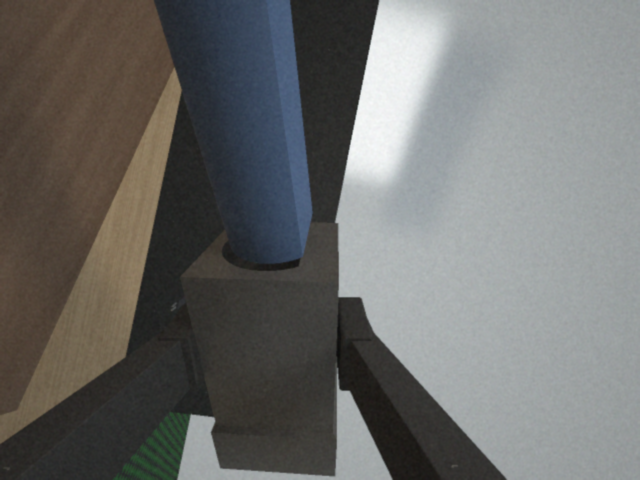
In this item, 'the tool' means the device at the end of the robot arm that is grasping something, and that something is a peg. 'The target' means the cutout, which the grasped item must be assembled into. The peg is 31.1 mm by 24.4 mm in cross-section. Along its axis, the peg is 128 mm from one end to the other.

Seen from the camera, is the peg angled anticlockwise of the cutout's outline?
No

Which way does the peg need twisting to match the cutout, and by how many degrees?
Counterclockwise, 1.8°

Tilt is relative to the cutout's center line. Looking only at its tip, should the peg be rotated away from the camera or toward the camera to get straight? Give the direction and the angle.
Toward the camera, 7.3°

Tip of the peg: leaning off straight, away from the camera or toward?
Away

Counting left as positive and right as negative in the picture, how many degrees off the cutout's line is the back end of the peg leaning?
6.2°

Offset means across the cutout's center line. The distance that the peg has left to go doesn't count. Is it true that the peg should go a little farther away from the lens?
No

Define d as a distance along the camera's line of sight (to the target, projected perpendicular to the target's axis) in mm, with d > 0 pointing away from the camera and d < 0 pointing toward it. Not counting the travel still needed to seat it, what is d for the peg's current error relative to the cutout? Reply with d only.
2.0

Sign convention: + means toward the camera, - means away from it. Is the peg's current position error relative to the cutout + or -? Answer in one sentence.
The error is -.

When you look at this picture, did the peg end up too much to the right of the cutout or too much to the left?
right
